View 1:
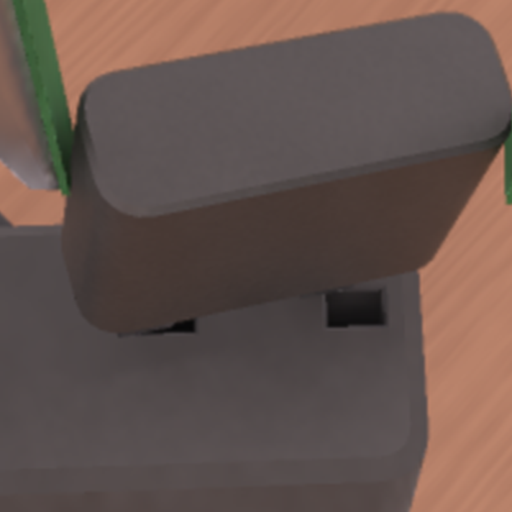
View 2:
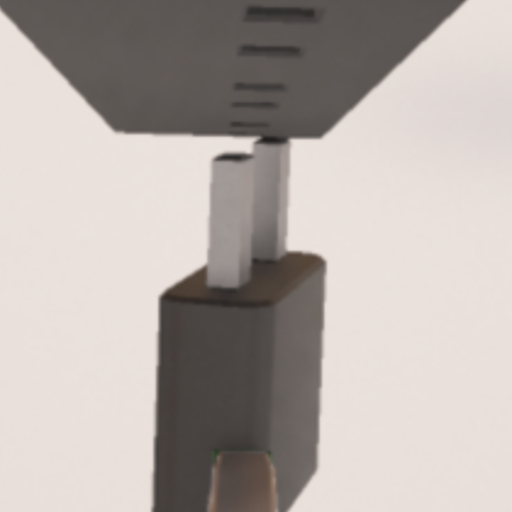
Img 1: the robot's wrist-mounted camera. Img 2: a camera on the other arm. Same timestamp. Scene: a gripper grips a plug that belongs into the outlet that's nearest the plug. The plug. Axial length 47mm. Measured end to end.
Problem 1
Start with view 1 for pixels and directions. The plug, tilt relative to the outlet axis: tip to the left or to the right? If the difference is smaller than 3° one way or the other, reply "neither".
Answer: Left
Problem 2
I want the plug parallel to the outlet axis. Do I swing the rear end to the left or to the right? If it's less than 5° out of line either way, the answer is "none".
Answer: Left
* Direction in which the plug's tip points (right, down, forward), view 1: [-0.15, 0.27, 0.95]
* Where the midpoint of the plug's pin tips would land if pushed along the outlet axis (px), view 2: (254, 128)
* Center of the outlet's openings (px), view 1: (261, 310)
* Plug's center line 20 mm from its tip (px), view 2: (247, 299)
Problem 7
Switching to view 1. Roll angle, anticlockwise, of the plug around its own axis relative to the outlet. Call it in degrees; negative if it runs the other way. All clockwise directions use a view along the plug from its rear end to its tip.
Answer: 14
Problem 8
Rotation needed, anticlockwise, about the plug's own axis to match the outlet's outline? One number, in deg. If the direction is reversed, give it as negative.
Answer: -14
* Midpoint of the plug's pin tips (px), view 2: (253, 146)
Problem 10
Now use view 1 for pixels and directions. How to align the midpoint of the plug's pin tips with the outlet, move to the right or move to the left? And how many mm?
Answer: 3.3 mm right
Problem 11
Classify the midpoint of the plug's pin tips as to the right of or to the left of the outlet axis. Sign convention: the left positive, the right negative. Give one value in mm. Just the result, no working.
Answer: 3.3
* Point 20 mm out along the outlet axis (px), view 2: (243, 283)
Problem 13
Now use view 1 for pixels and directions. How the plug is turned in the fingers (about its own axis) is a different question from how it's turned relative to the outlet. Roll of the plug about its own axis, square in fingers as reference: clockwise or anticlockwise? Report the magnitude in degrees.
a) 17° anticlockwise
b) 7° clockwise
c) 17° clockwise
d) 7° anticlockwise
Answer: a
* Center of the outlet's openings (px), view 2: (247, 130)
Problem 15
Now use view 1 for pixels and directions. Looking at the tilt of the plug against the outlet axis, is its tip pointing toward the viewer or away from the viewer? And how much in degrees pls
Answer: 0°
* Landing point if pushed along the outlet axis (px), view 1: (232, 305)
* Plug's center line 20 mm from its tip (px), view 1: (257, 228)
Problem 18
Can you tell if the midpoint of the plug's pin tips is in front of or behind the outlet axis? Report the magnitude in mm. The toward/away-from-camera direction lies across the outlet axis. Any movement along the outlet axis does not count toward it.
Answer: 0.7 mm behind
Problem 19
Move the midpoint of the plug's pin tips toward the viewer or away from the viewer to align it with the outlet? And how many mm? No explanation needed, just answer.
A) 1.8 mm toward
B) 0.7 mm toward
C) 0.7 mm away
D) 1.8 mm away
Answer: B
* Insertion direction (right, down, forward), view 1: [0.01, 0.28, 0.96]
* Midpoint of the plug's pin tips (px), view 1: (231, 298)
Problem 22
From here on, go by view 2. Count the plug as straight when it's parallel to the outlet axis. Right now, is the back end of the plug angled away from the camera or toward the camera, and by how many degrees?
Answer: Away from the camera, 9 degrees
